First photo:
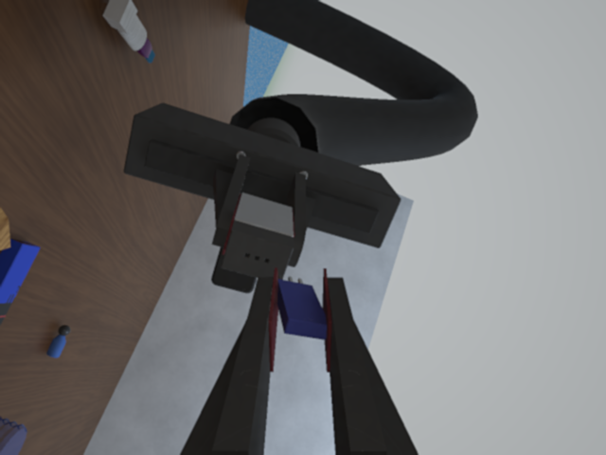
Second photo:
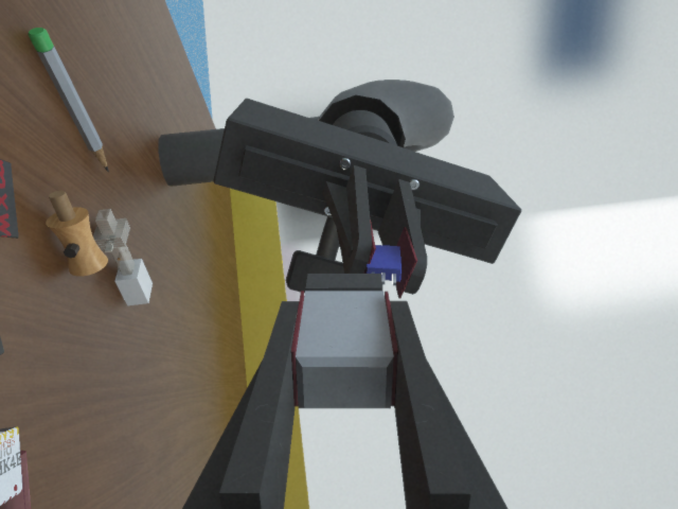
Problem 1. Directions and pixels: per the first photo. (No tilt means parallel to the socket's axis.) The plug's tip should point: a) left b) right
b
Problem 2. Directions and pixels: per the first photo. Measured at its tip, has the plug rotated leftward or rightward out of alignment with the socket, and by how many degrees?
Leftward, 7°
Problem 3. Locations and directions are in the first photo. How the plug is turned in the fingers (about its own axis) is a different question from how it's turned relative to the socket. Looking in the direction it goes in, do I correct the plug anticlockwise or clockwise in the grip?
anticlockwise
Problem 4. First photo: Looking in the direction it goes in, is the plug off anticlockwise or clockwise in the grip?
clockwise
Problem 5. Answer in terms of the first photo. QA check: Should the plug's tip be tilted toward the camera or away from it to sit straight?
The tip should be tilted 6° toward the camera.
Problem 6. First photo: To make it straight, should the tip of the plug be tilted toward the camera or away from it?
The tip should be tilted 6° toward the camera.
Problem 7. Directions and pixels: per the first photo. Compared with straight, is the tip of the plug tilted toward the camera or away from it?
The tip is tilted 6° away from the camera.
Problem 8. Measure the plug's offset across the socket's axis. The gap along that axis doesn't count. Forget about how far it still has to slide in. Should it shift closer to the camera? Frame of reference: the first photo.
Yes
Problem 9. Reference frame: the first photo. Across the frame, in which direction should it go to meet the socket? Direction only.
left
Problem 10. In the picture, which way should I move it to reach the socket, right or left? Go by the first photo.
left
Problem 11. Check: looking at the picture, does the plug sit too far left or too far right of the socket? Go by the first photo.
Too far right
